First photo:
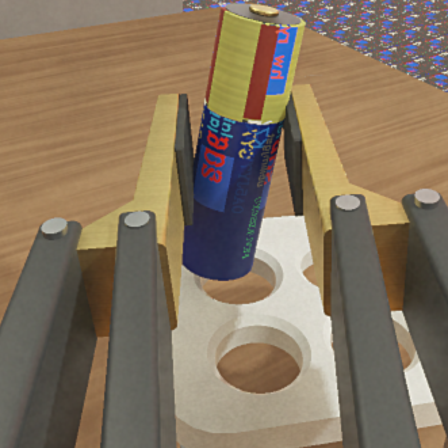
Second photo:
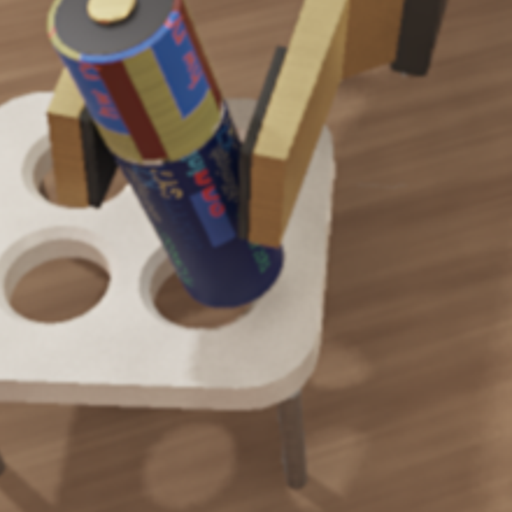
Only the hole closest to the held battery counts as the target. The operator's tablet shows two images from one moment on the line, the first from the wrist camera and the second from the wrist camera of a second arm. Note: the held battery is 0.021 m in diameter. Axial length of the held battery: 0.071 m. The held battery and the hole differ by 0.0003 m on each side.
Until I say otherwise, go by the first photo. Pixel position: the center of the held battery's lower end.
(215, 259)

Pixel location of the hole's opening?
(238, 273)

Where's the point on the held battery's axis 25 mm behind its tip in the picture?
(231, 178)

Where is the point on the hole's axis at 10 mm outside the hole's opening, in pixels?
(239, 244)

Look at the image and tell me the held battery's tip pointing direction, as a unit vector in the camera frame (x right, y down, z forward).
[-0.19, 0.93, 0.32]

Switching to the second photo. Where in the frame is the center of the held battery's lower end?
(233, 264)

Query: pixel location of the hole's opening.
(202, 280)

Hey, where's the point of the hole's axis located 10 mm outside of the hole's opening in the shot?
(196, 249)

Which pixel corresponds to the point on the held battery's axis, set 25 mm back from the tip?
(197, 187)

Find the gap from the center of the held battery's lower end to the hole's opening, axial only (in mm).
6

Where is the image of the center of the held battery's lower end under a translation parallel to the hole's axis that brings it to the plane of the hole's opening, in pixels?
(235, 281)

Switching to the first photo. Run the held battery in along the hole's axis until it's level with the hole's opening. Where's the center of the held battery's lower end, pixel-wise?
(215, 275)

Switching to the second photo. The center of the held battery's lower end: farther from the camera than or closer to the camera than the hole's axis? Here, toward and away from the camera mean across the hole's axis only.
closer

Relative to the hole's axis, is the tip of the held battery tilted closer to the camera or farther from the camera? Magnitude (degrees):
2 degrees farther

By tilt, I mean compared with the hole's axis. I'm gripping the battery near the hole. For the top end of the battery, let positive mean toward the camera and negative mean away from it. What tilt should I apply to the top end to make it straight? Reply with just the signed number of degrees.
-2

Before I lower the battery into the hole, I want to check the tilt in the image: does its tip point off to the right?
Yes

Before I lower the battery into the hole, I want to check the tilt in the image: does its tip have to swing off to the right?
No

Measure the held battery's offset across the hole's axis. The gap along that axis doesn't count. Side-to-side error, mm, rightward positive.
6 mm

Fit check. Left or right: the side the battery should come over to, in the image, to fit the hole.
Left

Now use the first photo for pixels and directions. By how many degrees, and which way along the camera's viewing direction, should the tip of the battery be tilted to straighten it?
6° away from the camera

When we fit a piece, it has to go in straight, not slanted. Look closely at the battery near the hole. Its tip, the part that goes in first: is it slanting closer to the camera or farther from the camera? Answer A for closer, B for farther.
A

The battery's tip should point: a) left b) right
b

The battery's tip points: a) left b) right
a
